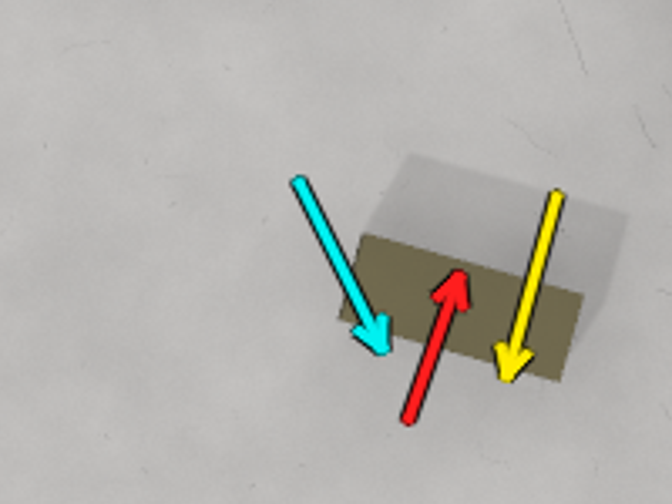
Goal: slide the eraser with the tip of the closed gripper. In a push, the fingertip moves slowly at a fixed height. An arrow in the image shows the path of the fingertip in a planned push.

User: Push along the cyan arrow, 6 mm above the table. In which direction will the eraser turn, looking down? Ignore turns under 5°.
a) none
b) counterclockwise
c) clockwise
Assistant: b

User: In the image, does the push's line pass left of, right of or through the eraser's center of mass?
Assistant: Left of it

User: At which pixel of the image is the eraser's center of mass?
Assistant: (459, 307)

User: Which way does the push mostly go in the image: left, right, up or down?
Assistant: down
